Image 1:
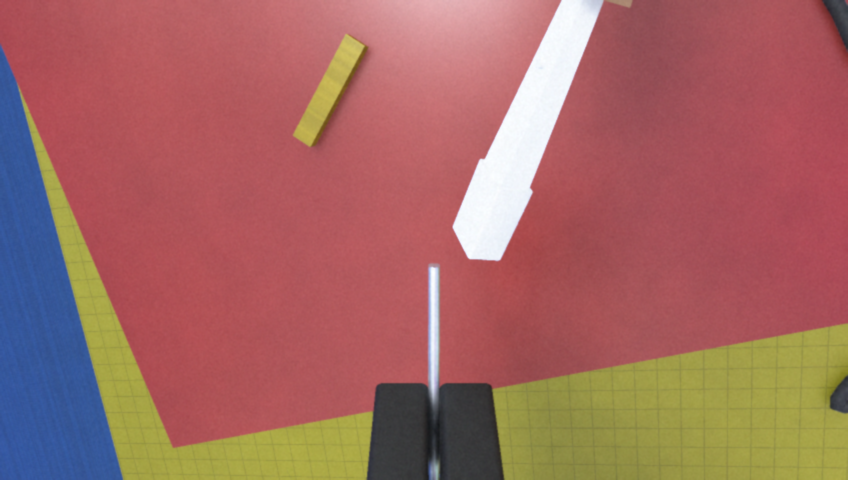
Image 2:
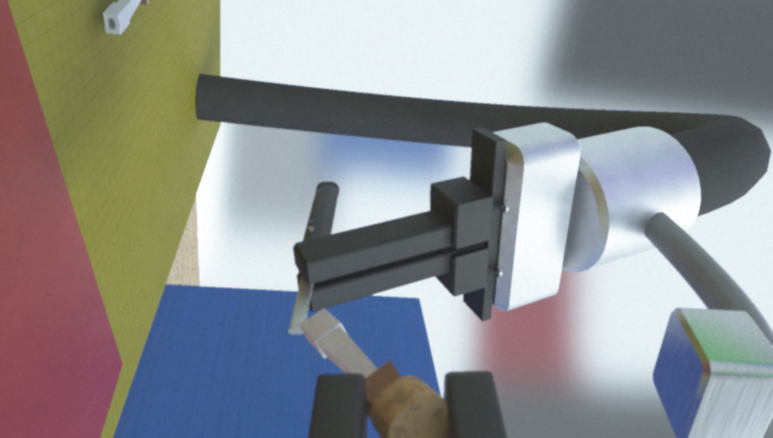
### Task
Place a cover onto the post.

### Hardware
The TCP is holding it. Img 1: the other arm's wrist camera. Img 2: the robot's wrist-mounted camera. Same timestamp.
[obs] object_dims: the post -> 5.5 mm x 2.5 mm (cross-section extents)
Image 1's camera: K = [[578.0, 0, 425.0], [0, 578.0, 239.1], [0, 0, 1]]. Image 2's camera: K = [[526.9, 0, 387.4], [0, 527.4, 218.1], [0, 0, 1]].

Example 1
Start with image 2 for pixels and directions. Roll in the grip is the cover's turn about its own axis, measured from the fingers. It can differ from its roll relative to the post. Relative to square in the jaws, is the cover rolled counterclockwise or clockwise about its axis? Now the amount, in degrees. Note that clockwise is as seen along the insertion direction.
Counterclockwise, 26 degrees
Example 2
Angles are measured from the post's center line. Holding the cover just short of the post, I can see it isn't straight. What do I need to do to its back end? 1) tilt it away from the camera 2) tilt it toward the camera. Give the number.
1
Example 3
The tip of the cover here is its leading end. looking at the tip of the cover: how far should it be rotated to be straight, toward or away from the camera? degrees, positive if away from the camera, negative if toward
-25°
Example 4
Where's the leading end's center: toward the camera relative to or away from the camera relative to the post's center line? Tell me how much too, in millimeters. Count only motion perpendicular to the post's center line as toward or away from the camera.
Toward, 10 mm
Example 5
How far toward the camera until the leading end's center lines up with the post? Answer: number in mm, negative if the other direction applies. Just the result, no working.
-10
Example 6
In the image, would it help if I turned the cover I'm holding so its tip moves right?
Yes
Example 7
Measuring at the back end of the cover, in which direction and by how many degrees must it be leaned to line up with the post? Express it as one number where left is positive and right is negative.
+21°
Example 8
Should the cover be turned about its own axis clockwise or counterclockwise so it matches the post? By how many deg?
Clockwise, 21 degrees
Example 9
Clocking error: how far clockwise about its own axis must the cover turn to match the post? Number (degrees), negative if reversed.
+21
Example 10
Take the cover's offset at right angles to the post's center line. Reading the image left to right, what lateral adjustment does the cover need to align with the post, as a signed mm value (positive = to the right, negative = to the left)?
-6 mm
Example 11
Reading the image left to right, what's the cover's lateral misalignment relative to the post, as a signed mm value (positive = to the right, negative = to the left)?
+6 mm
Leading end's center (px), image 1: [475, 244]
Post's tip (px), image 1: [434, 265]
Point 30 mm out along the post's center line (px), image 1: [434, 122]
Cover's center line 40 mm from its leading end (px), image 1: [561, 48]
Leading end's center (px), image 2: [316, 324]
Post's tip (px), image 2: [296, 331]
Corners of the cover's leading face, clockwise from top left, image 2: [298, 324], [323, 307], [333, 323], [308, 341]
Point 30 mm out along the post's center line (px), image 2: [281, 397]
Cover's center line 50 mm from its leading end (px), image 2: [379, 386]
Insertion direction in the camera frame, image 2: [0.00, -0.48, 0.87]
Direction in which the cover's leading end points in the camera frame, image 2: [-0.44, -0.14, 0.89]
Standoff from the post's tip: 6 mm
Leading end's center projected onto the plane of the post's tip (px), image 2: [317, 313]
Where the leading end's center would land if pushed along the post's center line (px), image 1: [475, 272]
